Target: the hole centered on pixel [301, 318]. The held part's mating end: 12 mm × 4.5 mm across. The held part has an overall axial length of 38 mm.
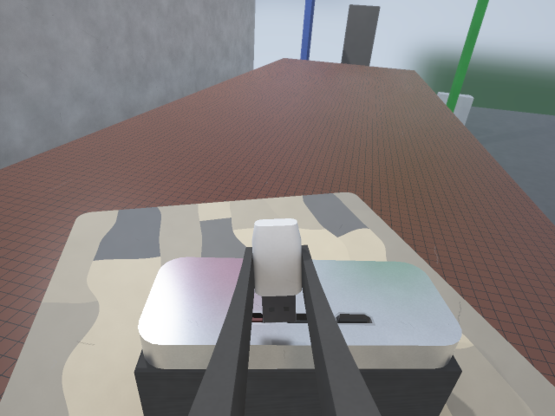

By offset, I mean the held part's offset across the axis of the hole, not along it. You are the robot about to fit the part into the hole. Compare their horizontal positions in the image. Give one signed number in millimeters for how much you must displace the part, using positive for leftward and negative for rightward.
-8.3 mm

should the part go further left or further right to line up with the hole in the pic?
further right

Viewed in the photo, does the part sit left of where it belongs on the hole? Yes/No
Yes

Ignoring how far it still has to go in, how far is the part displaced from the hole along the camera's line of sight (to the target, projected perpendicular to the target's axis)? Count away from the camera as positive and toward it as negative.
-8.3 mm

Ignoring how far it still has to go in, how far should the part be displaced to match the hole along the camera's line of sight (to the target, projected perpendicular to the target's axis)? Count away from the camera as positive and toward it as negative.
+8.3 mm

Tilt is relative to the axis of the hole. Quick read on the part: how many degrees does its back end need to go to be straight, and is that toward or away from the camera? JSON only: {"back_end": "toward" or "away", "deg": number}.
{"back_end": "toward", "deg": 11.2}

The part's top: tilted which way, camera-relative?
Away from the camera.

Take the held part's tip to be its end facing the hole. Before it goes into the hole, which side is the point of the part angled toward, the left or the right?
It's angled toward the right.

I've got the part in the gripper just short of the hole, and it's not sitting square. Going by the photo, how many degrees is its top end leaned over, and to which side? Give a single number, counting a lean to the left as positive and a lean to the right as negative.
7.0°
